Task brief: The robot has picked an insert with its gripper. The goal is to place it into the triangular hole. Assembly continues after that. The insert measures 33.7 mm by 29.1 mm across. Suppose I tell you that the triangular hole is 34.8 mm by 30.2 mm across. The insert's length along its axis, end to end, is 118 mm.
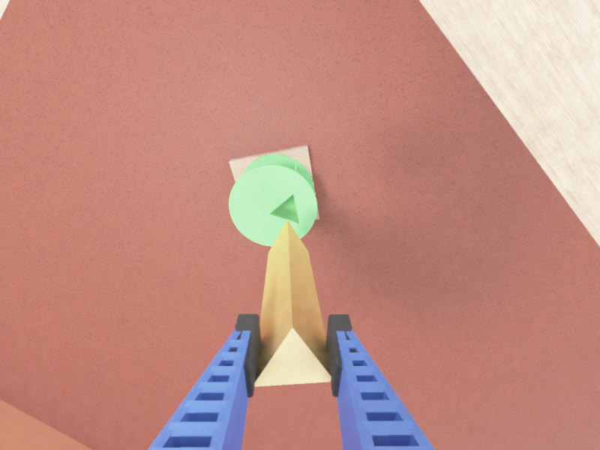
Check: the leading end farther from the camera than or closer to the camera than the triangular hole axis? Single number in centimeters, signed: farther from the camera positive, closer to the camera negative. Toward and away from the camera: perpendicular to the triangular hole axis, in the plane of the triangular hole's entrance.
-0.42

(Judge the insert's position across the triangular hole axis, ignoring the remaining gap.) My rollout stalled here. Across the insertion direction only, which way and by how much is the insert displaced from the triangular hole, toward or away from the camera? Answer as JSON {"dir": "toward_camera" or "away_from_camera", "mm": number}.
{"dir": "toward_camera", "mm": 4.2}

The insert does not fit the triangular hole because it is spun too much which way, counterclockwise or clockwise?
counterclockwise

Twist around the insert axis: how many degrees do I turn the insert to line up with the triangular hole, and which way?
20°, clockwise

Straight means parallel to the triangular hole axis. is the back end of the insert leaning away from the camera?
no

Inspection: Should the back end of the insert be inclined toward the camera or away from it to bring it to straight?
The back end should be inclined 6° away from the camera.

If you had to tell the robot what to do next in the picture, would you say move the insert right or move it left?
I'd say move it left.

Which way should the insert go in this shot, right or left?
It should go left.

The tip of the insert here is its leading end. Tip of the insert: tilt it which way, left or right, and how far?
2° to the right

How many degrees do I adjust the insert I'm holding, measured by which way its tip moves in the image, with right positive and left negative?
2°
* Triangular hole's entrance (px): [287, 211]
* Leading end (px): [288, 241]
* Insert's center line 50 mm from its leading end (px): [289, 273]
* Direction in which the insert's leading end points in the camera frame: [-0.06, -0.35, 0.93]

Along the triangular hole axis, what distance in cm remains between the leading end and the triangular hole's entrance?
Hard to tell at this size: probably 5.00 to 7.90 cm. A closer look would settle it.
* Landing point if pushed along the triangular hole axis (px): [290, 208]
